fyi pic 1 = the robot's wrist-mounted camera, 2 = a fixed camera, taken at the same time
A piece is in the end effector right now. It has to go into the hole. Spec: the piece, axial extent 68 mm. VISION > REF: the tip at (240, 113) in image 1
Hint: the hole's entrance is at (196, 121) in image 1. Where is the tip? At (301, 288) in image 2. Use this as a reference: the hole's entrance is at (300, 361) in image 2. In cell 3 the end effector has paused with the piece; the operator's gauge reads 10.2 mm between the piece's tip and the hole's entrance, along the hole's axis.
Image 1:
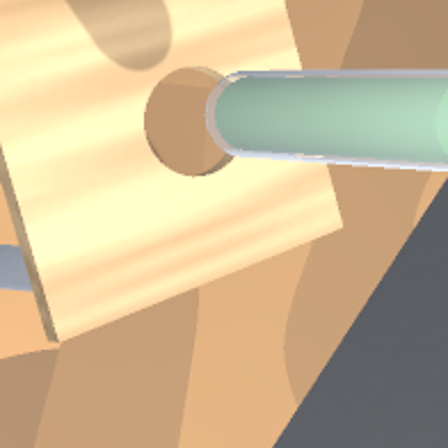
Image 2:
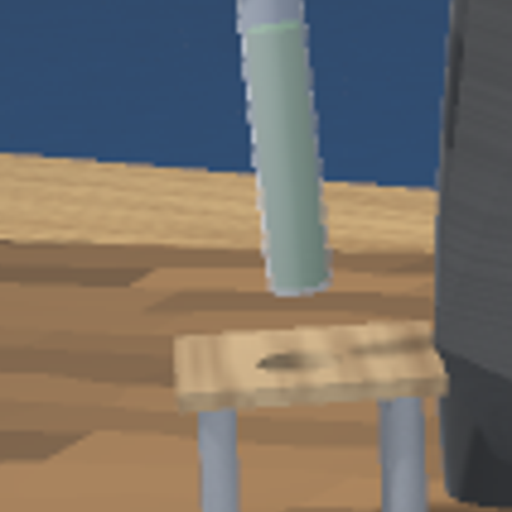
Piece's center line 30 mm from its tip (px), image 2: (278, 79)
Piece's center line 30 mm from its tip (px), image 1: (417, 119)
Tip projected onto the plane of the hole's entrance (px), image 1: (191, 117)
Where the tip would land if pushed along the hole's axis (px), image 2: (304, 360)
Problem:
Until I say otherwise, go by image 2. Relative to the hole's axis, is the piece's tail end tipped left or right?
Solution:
Left
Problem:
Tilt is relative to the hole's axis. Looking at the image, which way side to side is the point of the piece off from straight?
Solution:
Right
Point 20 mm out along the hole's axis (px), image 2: (294, 221)
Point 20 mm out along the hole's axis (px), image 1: (296, 113)
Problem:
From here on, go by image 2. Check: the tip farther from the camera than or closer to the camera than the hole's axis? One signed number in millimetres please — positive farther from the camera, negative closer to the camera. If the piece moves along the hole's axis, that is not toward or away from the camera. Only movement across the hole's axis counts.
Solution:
0.5
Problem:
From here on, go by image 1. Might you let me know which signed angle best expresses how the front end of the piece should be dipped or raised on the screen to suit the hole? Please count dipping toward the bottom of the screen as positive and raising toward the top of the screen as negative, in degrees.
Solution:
+4°
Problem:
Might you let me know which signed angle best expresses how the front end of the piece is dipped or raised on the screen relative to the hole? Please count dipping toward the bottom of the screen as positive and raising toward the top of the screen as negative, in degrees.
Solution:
-4°
